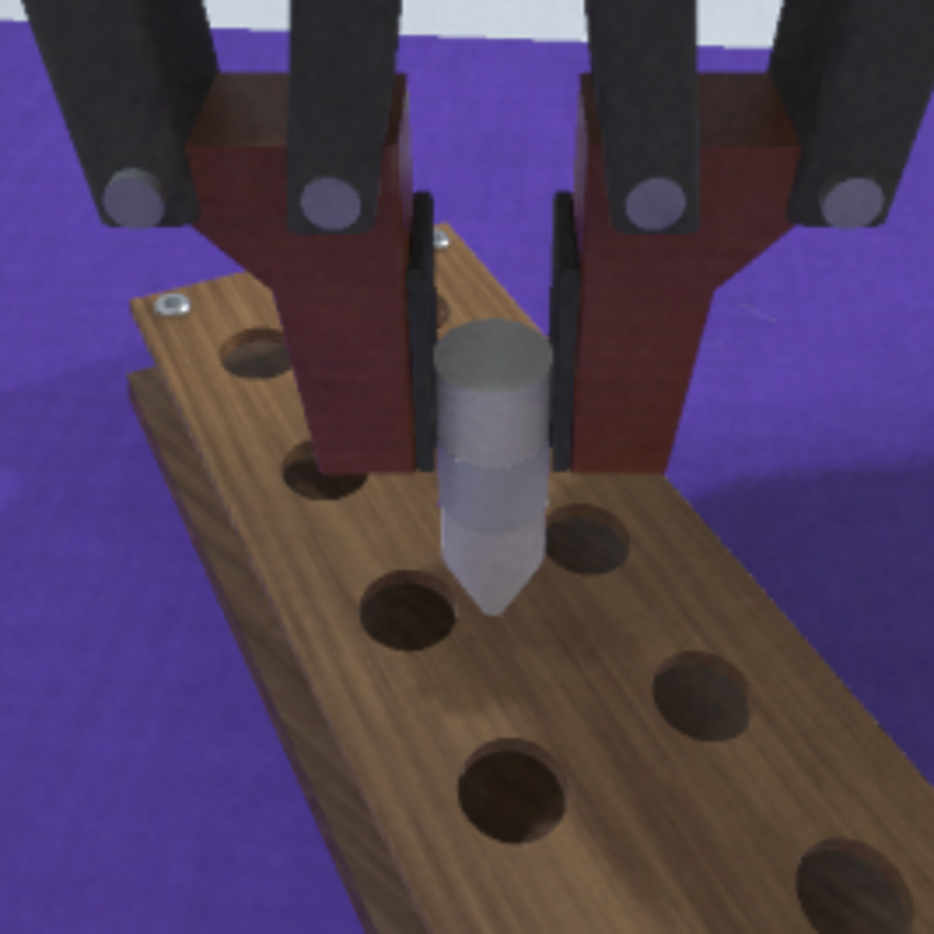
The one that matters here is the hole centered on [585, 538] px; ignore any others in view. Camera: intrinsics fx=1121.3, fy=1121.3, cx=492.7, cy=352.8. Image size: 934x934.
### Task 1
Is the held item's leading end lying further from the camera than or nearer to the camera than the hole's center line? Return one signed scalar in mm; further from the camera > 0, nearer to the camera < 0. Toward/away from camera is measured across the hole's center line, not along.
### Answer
-18.2

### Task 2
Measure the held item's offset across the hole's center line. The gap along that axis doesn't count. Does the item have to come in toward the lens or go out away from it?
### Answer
out

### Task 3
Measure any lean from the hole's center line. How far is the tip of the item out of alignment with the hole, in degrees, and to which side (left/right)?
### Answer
5 degrees, right

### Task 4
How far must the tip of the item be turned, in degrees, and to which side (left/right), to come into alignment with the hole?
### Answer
5 degrees, left

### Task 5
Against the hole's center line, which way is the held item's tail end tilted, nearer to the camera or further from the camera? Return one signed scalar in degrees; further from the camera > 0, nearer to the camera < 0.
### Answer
2

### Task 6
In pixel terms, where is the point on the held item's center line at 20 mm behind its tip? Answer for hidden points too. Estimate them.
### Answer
(493, 483)

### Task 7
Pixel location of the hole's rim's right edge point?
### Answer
(630, 547)

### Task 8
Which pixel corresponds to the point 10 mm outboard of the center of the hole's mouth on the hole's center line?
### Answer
(596, 487)

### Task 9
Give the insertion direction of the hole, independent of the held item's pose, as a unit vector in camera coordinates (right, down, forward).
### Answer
[-0.08, 0.75, 0.66]

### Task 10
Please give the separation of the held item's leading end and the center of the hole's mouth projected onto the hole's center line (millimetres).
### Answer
6.8

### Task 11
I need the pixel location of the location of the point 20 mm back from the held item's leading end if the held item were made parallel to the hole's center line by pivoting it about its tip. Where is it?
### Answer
(509, 489)

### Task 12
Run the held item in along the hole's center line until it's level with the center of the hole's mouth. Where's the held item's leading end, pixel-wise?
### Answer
(488, 640)

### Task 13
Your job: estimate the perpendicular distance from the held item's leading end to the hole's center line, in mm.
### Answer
20.6
